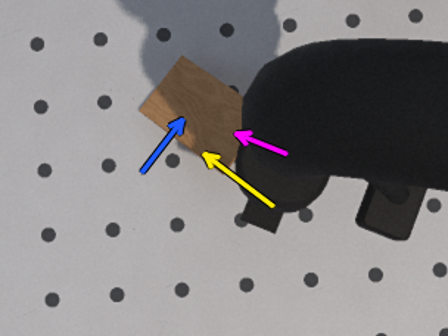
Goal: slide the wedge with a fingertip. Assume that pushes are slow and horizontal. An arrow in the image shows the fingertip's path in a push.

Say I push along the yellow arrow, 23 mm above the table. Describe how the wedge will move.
It slides, and turns clockwise by about 25° (seen from above).
